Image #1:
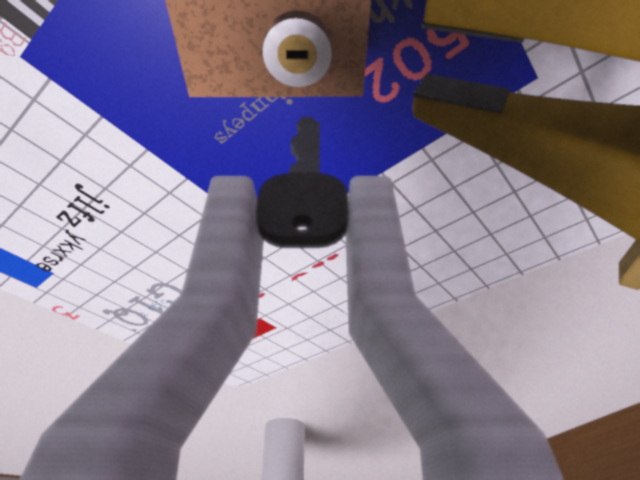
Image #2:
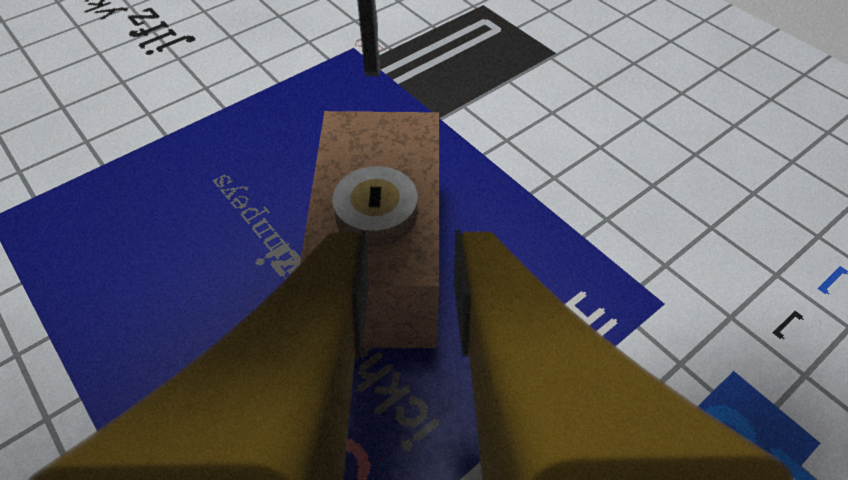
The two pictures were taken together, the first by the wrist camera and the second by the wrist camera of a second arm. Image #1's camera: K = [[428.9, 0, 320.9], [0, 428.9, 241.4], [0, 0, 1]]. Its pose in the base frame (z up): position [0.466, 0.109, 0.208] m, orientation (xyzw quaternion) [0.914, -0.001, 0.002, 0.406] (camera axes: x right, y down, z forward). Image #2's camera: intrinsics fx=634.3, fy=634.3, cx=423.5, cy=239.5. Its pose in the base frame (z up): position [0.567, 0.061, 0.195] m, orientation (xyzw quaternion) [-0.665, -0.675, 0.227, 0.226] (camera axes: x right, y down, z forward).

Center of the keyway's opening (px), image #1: [297, 54]
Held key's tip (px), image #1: [306, 121]
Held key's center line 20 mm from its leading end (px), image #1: [304, 172]
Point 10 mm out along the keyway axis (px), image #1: [296, 69]
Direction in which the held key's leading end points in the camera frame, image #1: [0.00, -0.75, 0.66]
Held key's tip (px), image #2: [373, 73]
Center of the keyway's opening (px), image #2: [375, 197]
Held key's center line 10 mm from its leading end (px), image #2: [369, 30]
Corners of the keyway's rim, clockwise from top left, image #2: [370, 186], [381, 186], [380, 207], [368, 207]
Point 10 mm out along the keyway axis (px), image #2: [372, 170]
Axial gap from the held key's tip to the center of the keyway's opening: 42.3 mm
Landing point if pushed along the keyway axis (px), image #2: [383, 208]
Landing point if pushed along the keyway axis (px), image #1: [309, 47]
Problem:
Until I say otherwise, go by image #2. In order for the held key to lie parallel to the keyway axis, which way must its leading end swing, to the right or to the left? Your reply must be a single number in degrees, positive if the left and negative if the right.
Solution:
1
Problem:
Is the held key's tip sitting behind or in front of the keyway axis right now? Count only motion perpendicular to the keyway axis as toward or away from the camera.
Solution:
In front
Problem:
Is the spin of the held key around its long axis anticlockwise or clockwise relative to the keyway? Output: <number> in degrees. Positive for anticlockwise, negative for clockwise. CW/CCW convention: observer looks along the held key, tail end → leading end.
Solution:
0
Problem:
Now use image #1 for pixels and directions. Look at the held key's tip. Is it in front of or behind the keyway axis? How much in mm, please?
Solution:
In front, 2.6 mm
